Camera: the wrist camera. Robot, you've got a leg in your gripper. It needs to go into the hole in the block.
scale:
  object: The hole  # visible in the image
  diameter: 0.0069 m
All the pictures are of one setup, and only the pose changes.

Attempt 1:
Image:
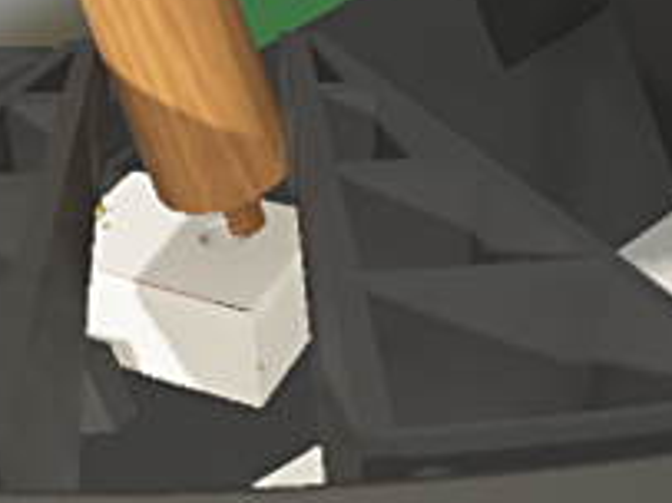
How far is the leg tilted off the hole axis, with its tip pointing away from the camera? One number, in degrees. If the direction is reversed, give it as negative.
1
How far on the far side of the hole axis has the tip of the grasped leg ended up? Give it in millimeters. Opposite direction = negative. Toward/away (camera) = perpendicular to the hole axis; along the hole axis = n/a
0.3
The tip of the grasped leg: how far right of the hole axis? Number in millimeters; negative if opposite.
3.8
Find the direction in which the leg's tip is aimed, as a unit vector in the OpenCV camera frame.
[0.31, 0.85, 0.44]
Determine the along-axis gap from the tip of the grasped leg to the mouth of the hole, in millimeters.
0.8 mm

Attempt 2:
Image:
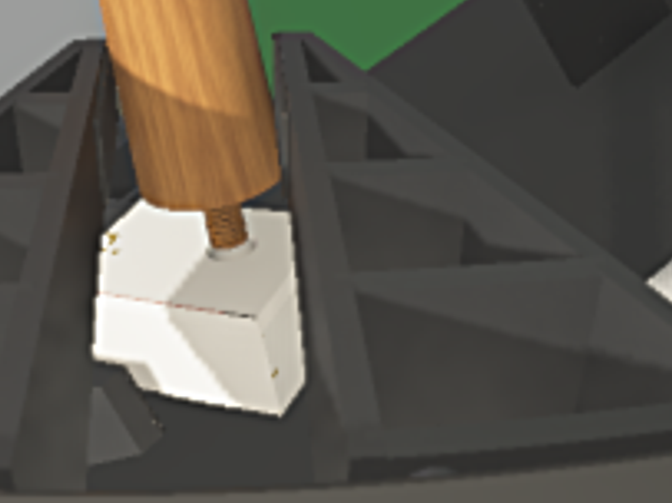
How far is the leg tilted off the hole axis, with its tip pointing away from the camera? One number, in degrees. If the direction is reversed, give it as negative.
-4
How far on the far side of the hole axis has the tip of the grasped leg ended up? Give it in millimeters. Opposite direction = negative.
-1.5
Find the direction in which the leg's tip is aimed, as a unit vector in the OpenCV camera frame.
[0.19, 0.93, 0.32]
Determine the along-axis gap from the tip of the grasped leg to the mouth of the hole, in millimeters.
1.9 mm

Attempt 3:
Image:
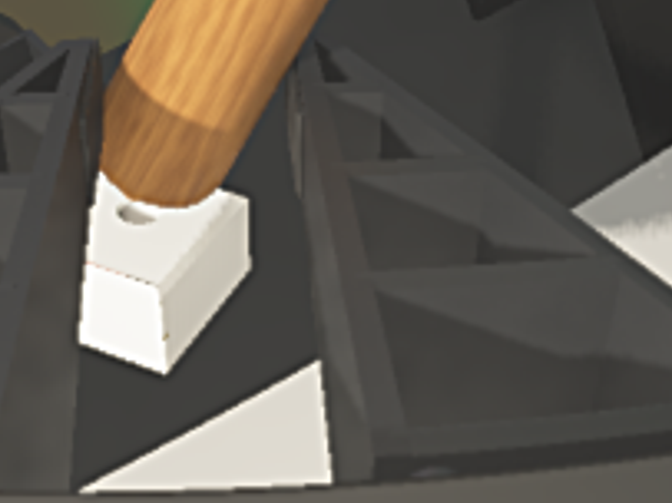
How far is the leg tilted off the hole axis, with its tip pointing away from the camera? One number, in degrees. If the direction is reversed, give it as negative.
22
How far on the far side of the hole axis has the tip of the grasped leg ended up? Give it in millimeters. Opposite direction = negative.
-3.7
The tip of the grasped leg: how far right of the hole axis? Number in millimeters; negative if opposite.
-0.6
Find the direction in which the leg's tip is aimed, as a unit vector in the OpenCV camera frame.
[-0.39, 0.63, 0.67]
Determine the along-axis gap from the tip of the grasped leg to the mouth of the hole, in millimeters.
7.1 mm

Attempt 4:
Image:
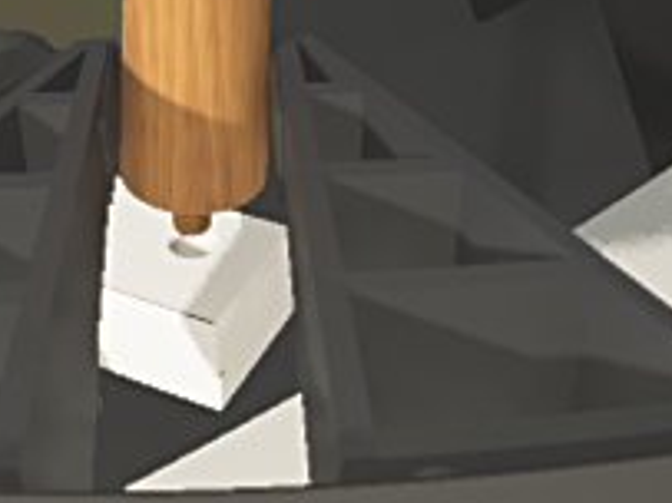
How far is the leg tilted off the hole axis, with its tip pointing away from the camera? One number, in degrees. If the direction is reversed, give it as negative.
3
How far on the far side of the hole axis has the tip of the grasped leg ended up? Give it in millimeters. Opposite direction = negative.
-4.8
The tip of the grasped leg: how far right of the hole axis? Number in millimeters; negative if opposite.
0.1
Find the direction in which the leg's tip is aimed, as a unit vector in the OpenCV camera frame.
[-0.05, 0.86, 0.51]
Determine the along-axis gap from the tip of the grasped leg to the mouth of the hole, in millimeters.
7.0 mm

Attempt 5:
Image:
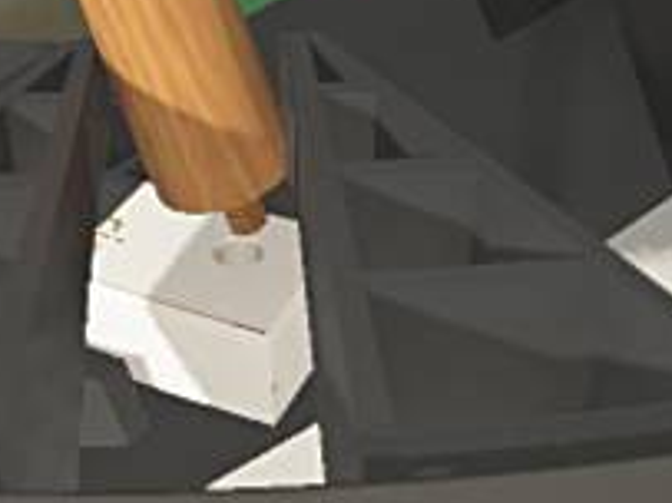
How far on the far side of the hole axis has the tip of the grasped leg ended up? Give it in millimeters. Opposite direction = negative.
1.3
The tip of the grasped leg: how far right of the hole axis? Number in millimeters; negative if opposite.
1.8
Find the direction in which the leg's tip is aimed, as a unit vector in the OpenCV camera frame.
[0.31, 0.84, 0.44]
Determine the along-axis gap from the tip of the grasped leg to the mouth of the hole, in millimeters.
3.7 mm

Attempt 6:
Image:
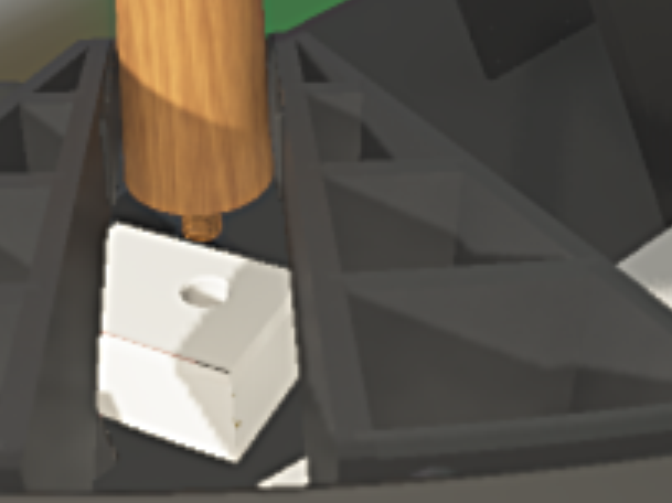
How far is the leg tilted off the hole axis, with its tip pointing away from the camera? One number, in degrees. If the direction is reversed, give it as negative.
3
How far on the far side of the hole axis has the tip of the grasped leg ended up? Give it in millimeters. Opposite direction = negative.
2.0
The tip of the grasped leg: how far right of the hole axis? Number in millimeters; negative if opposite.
0.1
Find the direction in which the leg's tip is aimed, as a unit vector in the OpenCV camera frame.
[0.01, 0.88, 0.48]
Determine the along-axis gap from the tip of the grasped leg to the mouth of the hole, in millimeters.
10.1 mm

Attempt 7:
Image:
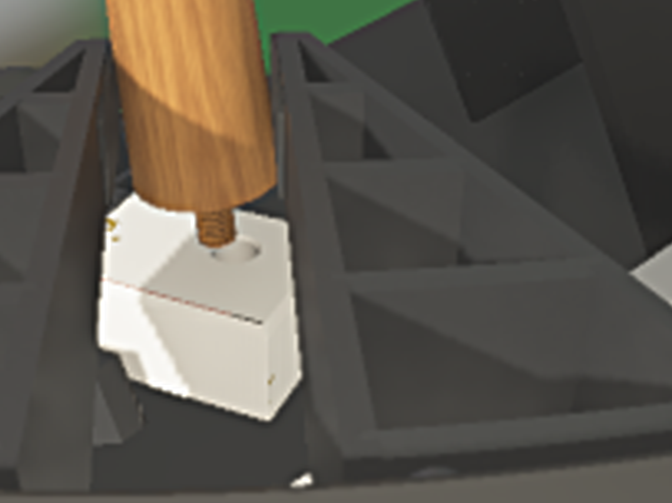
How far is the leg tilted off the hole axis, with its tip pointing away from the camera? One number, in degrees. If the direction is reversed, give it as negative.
-1
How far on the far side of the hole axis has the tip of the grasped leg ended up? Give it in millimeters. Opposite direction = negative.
-1.3
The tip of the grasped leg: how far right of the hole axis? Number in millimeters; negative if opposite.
-2.5
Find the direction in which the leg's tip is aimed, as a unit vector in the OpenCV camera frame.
[0.12, 0.92, 0.38]
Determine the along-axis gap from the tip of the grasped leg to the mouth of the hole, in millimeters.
2.8 mm

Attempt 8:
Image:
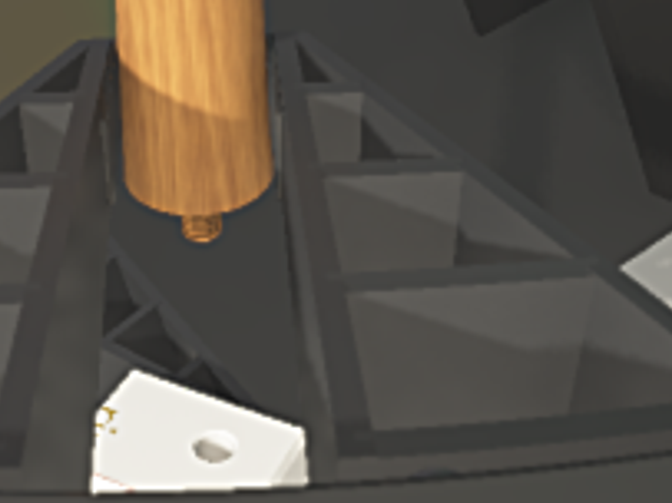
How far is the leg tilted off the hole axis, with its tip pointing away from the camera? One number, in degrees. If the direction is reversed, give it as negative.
0
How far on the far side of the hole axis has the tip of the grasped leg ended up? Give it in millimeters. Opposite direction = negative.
0.0
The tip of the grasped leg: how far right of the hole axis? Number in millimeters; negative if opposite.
0.0
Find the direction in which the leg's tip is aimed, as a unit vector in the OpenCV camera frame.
[0.01, 0.88, 0.48]
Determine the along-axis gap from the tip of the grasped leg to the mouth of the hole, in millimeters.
48.3 mm
